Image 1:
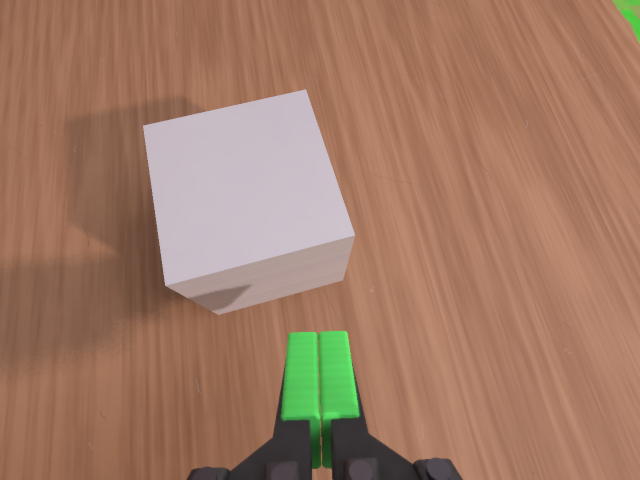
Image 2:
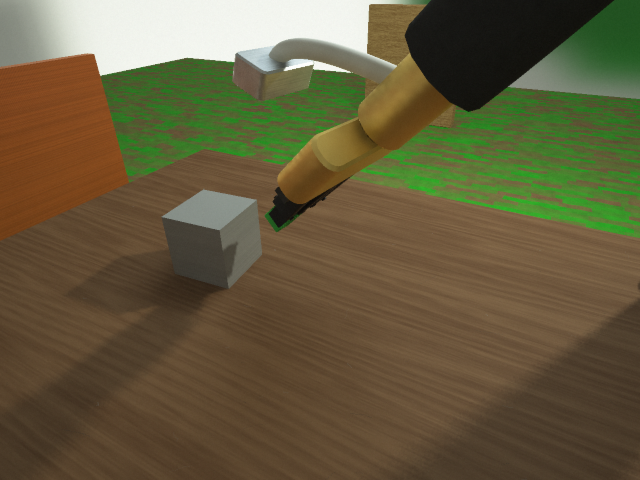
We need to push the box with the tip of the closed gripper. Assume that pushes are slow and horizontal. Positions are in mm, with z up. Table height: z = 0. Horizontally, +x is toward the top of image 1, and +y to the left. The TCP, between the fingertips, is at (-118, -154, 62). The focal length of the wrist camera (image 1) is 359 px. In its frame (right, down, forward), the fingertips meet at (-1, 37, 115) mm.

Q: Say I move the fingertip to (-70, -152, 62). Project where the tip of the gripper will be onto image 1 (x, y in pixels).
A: (315, 217)

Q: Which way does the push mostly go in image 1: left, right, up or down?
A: up

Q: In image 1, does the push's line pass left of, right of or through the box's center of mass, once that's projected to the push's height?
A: Right of it

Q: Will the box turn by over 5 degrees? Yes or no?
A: Yes

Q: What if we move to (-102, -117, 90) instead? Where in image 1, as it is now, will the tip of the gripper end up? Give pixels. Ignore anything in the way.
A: (179, 286)

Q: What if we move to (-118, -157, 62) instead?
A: (328, 355)
